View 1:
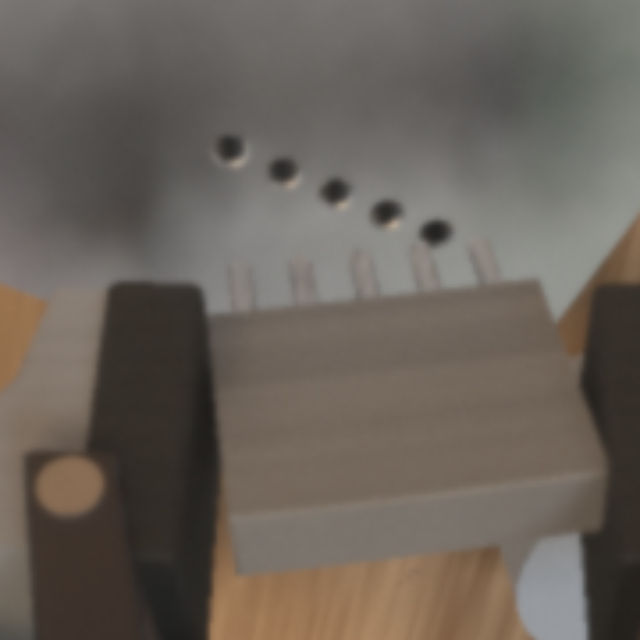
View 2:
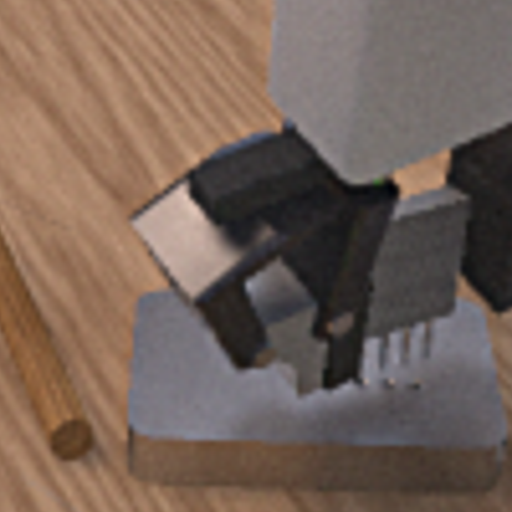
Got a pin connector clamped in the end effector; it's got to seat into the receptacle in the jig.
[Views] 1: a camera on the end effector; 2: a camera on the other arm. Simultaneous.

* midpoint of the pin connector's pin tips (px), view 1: [359, 258]
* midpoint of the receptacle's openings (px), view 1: [335, 194]
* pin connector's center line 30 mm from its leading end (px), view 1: [418, 508]
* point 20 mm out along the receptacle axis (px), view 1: [368, 344]
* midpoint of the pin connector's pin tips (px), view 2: [379, 369]
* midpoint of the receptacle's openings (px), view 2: [359, 381]
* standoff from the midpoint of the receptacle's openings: 4.3 mm
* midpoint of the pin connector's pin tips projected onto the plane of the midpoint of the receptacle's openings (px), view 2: [377, 389]
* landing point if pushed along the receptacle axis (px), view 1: [353, 228]
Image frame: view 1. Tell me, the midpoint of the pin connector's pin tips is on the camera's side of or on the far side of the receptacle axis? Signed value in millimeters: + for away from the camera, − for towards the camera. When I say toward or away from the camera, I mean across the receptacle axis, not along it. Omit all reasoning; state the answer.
3.9
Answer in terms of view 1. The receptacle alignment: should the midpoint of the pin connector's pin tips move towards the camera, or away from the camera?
towards
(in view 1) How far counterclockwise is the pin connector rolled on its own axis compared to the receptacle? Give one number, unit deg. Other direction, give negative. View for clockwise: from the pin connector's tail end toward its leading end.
32
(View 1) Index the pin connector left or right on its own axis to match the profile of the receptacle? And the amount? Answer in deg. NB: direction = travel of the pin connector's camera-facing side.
right, 32°
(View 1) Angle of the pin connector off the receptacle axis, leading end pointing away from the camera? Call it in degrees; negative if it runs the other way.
1
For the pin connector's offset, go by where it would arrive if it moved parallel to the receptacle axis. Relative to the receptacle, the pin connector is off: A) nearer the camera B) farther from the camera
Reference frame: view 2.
A
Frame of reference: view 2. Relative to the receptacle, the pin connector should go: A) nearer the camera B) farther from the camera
B
